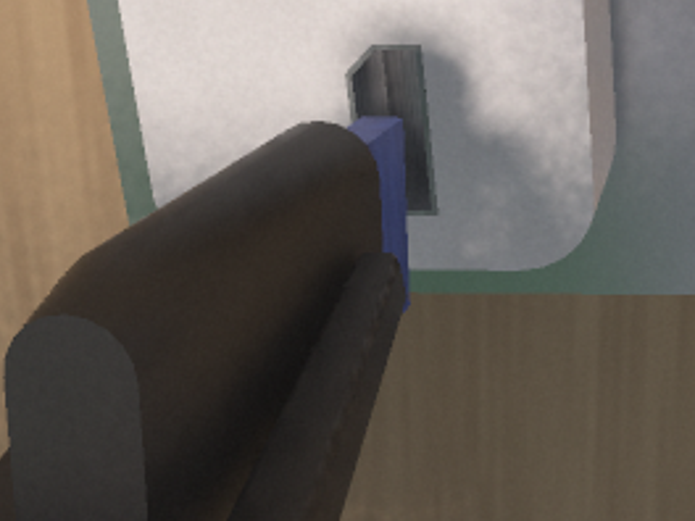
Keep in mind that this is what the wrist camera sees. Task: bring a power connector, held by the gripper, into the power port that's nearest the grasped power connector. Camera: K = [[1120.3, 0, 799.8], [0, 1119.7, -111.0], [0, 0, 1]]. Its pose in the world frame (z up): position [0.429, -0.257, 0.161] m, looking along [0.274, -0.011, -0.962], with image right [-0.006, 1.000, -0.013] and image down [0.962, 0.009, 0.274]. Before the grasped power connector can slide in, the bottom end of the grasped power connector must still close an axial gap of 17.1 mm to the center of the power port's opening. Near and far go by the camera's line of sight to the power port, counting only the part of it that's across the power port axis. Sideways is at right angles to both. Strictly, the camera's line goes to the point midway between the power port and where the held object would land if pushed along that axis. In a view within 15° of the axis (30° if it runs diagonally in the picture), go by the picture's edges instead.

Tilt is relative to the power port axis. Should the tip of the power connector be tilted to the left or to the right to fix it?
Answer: The tip should be tilted to the left.
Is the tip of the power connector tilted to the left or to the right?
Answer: The tip is tilted to the right.
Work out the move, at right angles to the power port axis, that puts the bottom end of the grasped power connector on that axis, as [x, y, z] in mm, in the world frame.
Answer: [-0.1, -4.5, 0.0]
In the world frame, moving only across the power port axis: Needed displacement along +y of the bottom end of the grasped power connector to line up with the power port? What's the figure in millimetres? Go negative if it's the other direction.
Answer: -4.5
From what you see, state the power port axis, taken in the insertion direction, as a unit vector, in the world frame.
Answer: [0.00, 0.00, -1.00]
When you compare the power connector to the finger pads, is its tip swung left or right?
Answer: Right
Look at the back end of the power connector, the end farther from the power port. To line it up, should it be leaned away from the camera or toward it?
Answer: Away
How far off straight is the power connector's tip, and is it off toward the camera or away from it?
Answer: 4°, away from the camera
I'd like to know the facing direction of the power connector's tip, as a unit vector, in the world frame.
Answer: [0.15, 0.08, -0.99]
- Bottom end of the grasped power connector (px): (374, 210)
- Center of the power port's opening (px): (391, 132)
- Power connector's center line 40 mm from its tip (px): (113, 436)
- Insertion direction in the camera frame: [0.01, -0.27, 0.96]
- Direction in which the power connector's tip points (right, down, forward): [0.09, -0.13, 0.99]
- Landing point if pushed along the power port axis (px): (427, 133)
